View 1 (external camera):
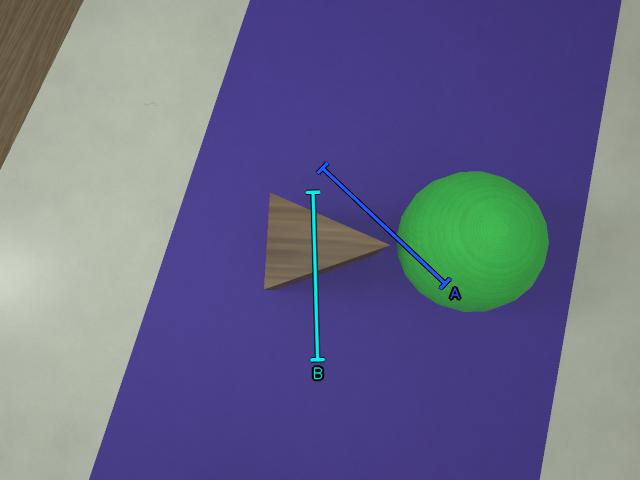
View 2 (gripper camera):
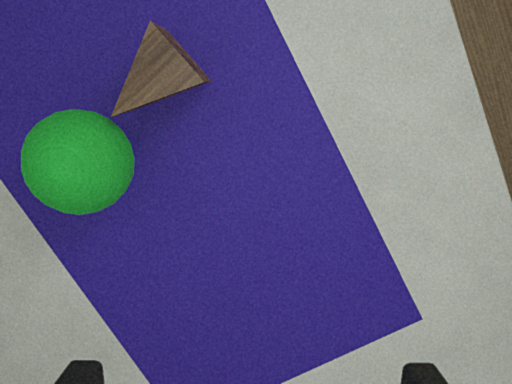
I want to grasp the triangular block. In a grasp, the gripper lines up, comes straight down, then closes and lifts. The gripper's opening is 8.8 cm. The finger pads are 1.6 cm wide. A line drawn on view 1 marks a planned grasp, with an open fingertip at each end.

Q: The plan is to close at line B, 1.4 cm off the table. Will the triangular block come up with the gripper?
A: Yes
